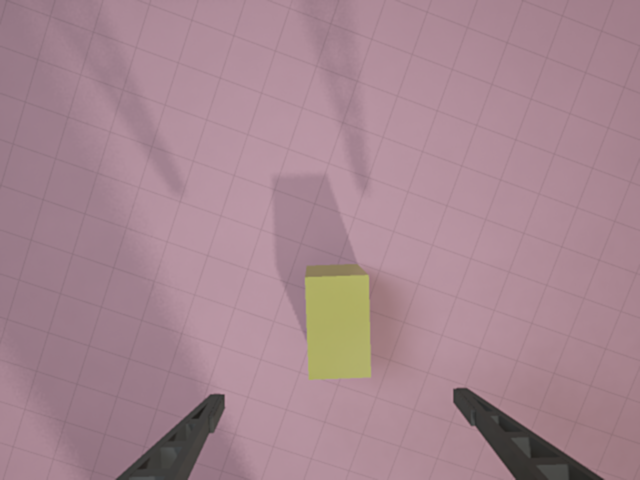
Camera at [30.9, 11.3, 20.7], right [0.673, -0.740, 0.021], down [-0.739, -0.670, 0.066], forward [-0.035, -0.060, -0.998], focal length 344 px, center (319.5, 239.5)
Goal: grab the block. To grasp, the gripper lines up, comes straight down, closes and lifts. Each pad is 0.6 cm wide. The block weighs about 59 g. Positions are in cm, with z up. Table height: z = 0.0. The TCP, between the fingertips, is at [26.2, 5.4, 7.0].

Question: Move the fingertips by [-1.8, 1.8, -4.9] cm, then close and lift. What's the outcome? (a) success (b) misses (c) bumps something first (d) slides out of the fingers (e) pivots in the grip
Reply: d

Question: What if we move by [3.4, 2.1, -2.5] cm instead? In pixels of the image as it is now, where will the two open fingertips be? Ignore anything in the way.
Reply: [253, 292] and [449, 288]

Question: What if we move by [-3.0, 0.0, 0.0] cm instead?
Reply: [176, 454] and [402, 447]

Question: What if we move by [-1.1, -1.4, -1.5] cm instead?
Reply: [240, 420] and [445, 414]

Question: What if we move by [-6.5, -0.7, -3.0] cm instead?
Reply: [165, 470] and [351, 464]

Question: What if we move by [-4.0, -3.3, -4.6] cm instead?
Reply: [243, 446] and [411, 441]

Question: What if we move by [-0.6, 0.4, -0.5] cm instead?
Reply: [211, 398] and [432, 392]

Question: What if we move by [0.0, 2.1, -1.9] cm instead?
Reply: [201, 349] and [403, 345]
